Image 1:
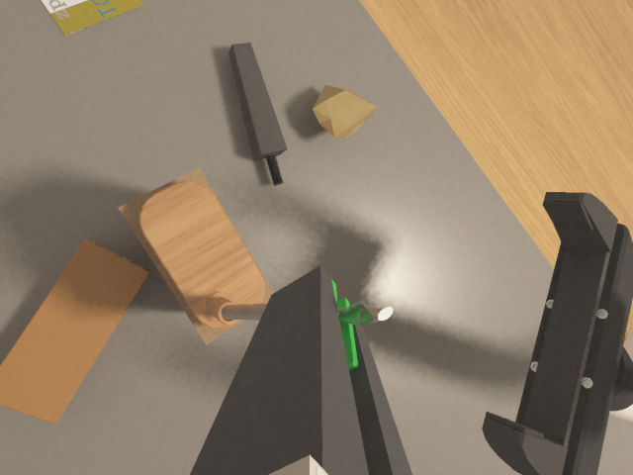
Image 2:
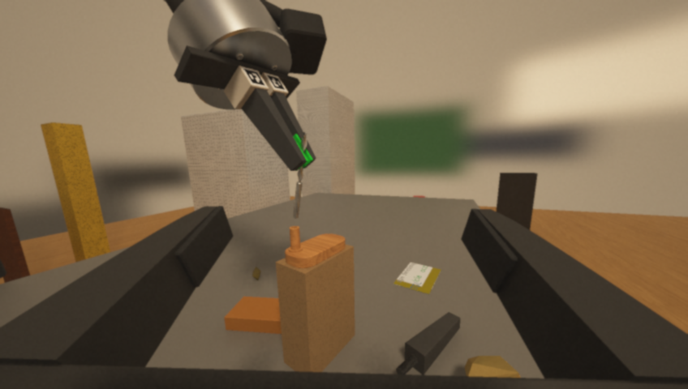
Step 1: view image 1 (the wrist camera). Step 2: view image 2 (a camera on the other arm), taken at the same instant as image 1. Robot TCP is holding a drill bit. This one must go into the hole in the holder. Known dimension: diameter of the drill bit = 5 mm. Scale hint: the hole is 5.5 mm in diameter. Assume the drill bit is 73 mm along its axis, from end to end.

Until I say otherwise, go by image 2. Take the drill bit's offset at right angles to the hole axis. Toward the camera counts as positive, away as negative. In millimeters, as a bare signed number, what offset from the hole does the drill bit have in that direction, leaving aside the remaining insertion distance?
-2.7
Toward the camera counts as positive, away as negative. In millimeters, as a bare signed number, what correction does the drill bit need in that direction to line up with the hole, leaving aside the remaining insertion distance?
2.7
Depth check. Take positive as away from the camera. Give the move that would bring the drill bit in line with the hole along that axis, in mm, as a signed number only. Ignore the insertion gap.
-2.7
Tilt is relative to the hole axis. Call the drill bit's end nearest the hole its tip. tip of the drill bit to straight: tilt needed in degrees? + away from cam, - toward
-14°
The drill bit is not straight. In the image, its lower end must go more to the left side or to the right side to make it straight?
right
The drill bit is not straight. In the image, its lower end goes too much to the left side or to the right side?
left
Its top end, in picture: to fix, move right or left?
left
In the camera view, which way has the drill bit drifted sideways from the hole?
To the right
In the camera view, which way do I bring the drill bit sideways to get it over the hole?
To the left
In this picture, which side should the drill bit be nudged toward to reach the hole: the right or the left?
It should be nudged toward the left.
